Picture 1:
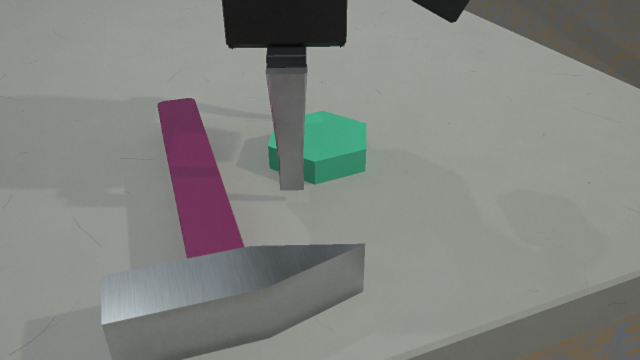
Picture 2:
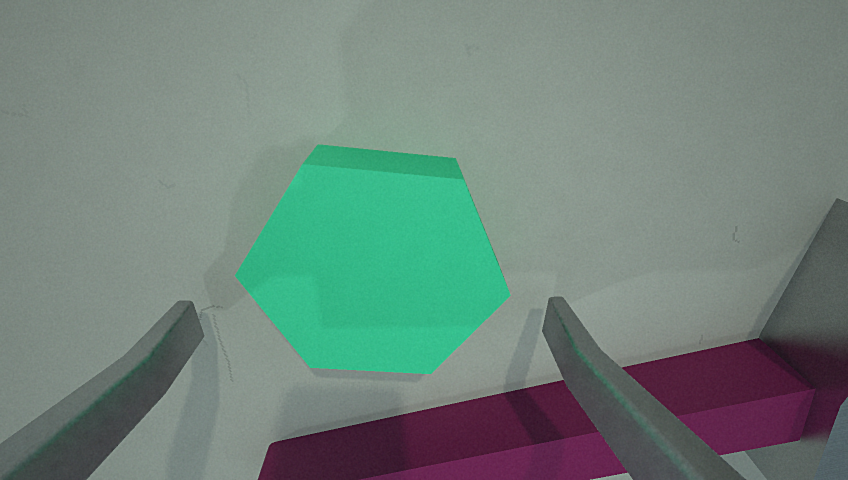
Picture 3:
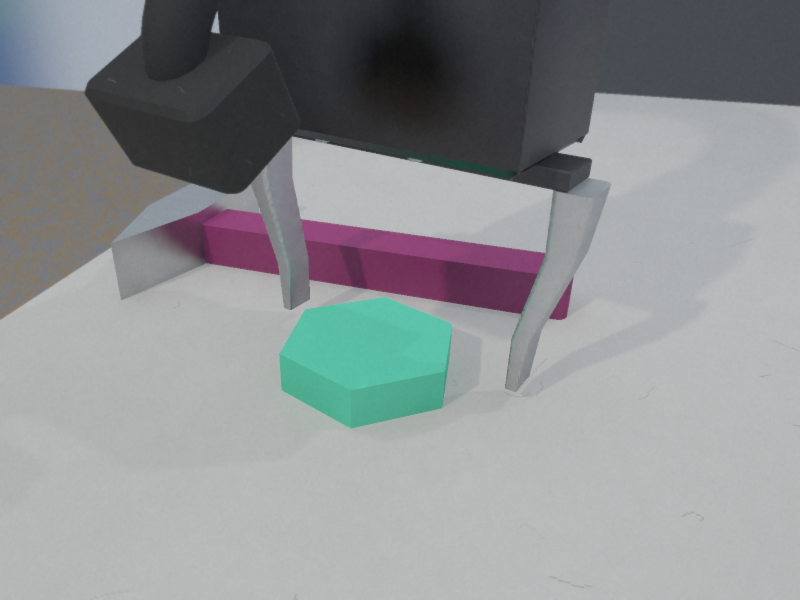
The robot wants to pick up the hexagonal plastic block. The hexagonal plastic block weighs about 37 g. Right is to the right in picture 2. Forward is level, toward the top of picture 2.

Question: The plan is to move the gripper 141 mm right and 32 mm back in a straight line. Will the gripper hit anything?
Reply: Yes.
